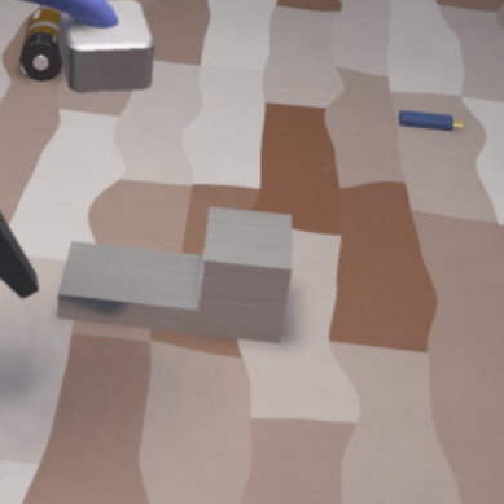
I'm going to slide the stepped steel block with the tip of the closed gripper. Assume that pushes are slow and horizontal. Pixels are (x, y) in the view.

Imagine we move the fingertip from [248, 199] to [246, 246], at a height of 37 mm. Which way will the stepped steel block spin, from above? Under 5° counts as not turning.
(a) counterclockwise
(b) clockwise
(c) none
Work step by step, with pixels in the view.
In the view, it goes mostly down.
The center of mass is at [202, 278]. Projected to the push's height, it's at [205, 255].
The push's line passes right of the center of mass.
Pushing down, right of the center of mass, turns it clockwise.
Answer: b
